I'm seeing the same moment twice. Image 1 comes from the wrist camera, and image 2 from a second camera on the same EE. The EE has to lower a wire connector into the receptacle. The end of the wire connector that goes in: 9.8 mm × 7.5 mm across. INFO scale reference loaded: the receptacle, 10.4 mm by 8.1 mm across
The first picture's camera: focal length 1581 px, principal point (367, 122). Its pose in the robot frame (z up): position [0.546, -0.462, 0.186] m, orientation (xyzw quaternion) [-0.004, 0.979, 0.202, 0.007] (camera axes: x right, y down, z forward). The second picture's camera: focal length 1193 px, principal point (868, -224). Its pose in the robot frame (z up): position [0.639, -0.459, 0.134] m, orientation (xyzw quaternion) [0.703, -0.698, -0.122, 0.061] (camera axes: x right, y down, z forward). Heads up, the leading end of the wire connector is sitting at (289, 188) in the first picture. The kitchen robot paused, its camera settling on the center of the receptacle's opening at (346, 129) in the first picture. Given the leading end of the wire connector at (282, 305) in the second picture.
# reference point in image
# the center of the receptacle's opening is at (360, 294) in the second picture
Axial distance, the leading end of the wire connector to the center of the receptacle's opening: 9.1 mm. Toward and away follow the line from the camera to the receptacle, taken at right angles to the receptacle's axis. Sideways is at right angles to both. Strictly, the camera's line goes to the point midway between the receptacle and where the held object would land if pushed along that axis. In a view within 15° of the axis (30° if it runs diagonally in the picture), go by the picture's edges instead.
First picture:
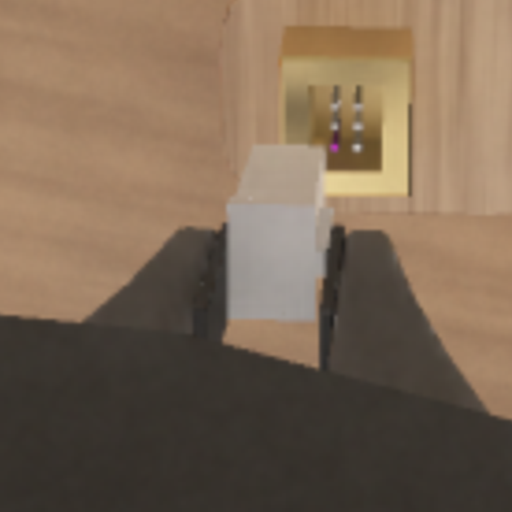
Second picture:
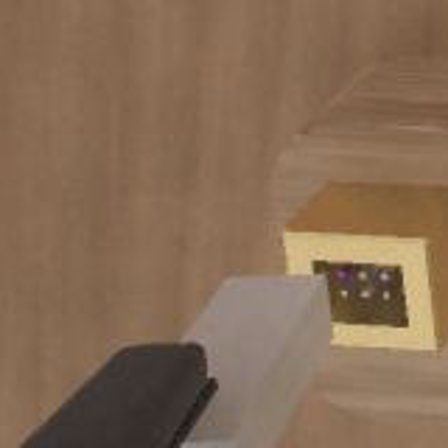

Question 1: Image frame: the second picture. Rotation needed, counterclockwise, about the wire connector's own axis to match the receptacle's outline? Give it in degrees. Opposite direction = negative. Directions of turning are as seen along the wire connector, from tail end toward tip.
0

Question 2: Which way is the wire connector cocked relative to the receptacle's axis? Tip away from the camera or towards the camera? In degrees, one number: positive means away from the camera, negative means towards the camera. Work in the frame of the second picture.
5

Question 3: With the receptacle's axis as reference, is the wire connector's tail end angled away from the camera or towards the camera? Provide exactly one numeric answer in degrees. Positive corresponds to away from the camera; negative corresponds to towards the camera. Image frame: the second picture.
-5

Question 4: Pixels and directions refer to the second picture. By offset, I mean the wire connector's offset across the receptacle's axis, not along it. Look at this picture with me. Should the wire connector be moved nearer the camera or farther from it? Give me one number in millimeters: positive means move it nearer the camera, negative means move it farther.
-3 mm

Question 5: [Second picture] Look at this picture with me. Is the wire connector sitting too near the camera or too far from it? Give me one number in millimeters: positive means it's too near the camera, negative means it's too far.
+3 mm

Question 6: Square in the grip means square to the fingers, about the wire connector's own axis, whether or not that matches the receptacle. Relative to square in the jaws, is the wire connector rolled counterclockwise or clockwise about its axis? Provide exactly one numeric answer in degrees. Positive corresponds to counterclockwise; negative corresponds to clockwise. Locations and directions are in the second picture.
0
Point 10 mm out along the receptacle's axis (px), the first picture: (343, 167)
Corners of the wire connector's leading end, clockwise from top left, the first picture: (253, 143), (325, 145), (324, 233), (254, 232)
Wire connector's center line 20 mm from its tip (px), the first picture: (273, 254)
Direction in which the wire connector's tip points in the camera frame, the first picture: [0.03, -0.27, 0.96]
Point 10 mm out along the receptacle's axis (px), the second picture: (312, 360)
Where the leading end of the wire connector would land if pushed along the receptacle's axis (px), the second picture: (329, 248)
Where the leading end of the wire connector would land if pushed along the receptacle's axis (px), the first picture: (294, 153)
